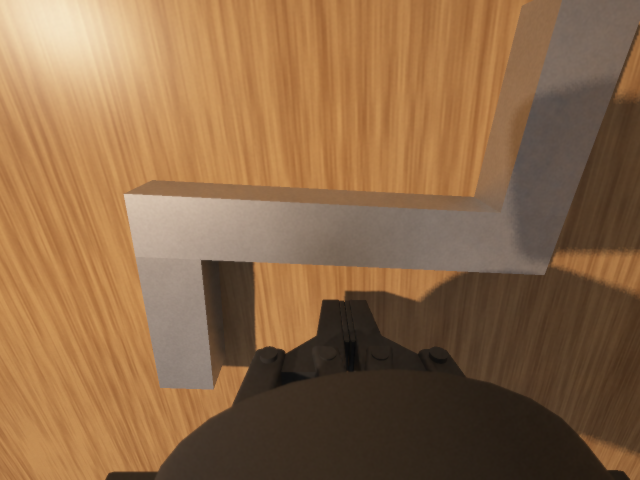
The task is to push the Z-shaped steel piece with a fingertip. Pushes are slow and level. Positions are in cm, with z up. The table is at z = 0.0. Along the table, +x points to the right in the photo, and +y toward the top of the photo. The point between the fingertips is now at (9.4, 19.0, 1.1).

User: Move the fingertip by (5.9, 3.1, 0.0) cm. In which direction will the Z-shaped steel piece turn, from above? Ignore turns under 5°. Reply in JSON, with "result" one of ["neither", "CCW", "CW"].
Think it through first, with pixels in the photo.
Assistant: The push goes from (343, 315) to (534, 232).
In the photo, it goes mostly right.
The center of mass is at (344, 226).
The push's line passes below the center of mass.
Pushing right, below the center of mass, turns it counterclockwise.
Answer: {"result": "CCW"}
